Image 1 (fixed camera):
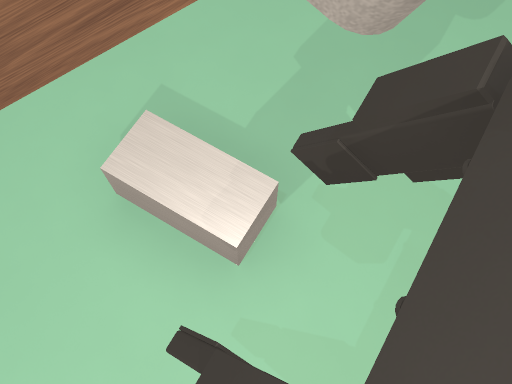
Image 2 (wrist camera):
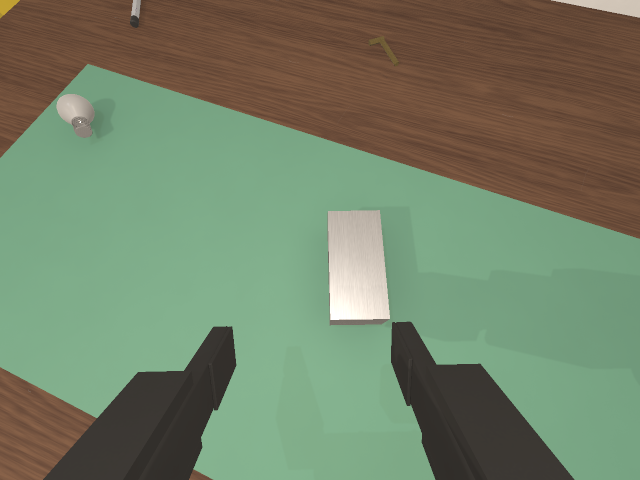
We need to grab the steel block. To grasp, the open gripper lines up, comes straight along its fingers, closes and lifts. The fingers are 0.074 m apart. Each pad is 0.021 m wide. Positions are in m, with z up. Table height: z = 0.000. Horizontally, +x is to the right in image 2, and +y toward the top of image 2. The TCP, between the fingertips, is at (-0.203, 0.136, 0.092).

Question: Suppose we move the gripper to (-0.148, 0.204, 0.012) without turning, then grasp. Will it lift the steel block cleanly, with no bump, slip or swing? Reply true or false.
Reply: false

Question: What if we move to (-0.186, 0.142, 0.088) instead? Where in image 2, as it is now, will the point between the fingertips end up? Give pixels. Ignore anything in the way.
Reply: (347, 331)

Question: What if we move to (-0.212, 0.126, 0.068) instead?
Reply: (297, 366)

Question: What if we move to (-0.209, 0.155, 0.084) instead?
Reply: (301, 307)

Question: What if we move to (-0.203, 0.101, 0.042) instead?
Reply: (315, 412)

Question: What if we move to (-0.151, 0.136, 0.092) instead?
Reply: (424, 343)

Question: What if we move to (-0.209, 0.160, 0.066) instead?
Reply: (303, 302)

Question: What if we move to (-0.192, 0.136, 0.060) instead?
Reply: (333, 346)
